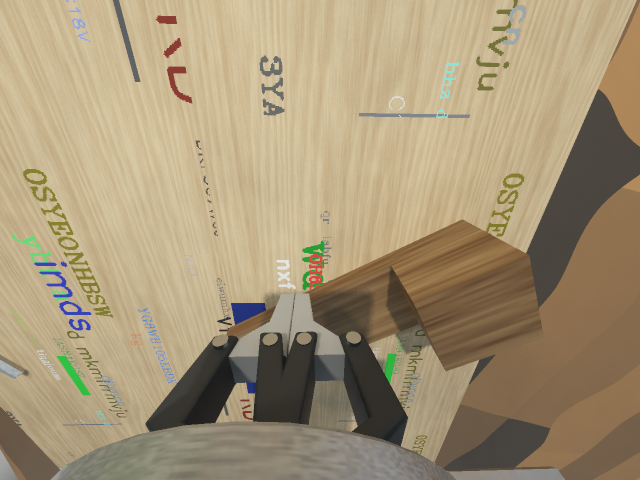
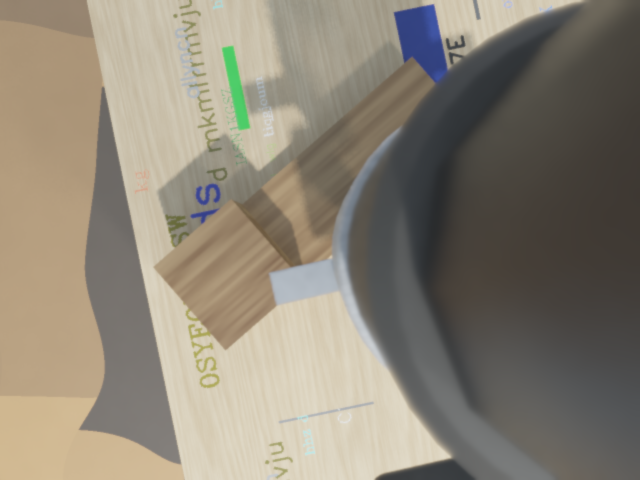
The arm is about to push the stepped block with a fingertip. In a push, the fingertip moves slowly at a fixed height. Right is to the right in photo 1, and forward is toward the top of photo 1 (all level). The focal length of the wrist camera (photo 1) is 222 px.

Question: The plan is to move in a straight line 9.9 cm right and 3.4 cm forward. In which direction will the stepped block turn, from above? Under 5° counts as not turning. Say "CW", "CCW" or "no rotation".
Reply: no rotation
